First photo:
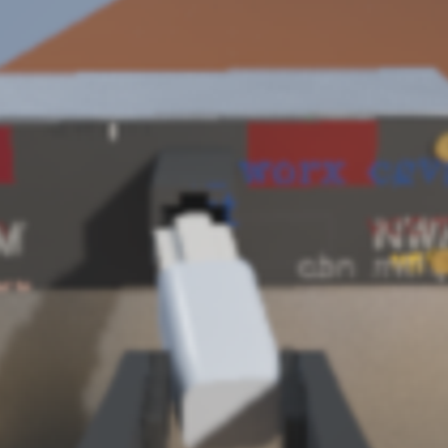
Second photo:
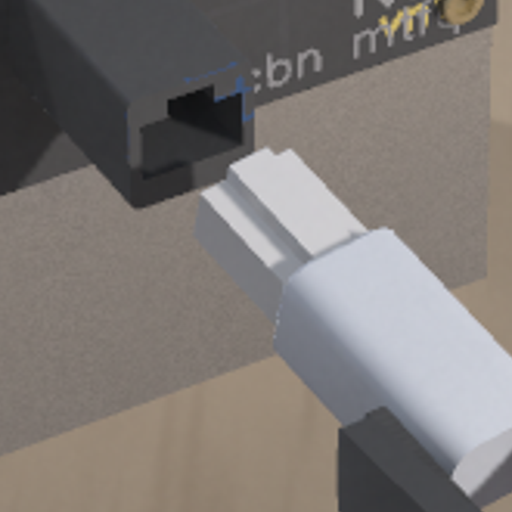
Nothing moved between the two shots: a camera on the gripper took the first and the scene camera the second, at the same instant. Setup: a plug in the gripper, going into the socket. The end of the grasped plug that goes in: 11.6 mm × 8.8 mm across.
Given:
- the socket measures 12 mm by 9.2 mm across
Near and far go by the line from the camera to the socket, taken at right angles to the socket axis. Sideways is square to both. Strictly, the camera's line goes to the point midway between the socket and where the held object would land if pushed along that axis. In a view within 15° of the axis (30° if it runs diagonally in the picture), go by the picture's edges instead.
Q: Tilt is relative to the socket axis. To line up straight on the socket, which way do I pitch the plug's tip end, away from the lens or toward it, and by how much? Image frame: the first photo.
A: Away from the lens, 13.1°

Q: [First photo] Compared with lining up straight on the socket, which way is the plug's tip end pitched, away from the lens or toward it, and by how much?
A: Toward the lens, 13.1°

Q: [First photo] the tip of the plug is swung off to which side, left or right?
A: left

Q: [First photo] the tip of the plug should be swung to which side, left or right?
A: right
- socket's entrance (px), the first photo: (194, 224)
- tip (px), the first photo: (191, 244)
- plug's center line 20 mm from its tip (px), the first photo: (208, 316)
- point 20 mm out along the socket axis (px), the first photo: (191, 263)
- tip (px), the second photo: (240, 190)
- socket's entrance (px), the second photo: (192, 136)
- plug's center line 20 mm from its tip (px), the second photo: (360, 320)
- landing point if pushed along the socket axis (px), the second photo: (190, 136)
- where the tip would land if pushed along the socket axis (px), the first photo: (193, 224)
